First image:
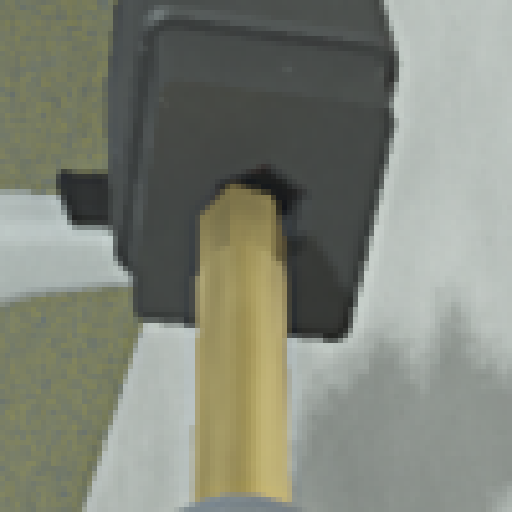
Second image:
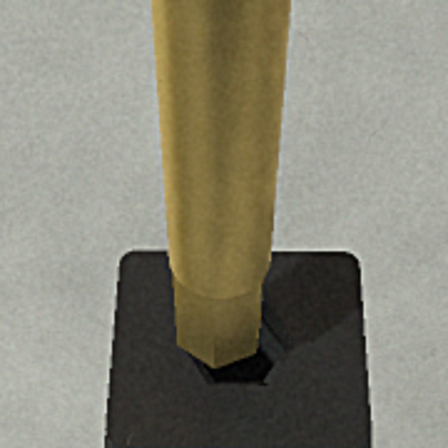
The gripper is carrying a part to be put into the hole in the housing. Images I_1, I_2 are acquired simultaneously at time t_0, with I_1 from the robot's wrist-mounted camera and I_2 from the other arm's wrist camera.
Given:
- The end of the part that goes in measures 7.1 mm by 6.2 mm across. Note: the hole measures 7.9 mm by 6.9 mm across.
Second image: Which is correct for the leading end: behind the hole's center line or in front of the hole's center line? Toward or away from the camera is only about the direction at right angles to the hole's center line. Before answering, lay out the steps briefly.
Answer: The second image: leading end at [219, 332], hole at [239, 342]
The first image: leading end at [241, 223], hole at [260, 218]
Let g be the gap along the axis, d the offset away from the second image's camera, and s the offset to the right in the second image
s ≈ -1.6 mm
In the second image it looks 0.8 mm out along the axis: 0.58 g + 0.81 d + 0.01 s = 0.8
In the first image it looks -1.6 mm across the axis (right is positive): 0.96 d - 0.29 s = -1.6
Solving: g = 4.4 mm, d = -2.2 mm
=> In front
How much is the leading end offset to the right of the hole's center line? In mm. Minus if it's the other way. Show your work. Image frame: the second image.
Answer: Leading end at [219, 332], hole at [239, 342]
Gap along the axis ≈ 4.3 mm
Pushed straight in, it lands at [220, 363]
Its miss has a component of 19.0 px to the left
Scale that way ≈ 12.07 px/mm
Offset = 19.0 / 12.07 = 1.6 mm
=> -1.6
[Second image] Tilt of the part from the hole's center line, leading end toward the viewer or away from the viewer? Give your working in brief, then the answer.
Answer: If it were straight, the part would be seen about 36° from end-on
It's seen about 32° from end-on
Its back end leans 36 - 32 = 4° toward the viewer, so its leading end points away from the viewer
=> Away
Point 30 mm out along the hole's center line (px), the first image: [288, 414]
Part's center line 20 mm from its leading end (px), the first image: [241, 354]
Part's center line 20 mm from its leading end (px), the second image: [220, 157]
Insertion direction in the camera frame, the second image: [0.00, 0.51, 0.86]
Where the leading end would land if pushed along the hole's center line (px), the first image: [238, 197]
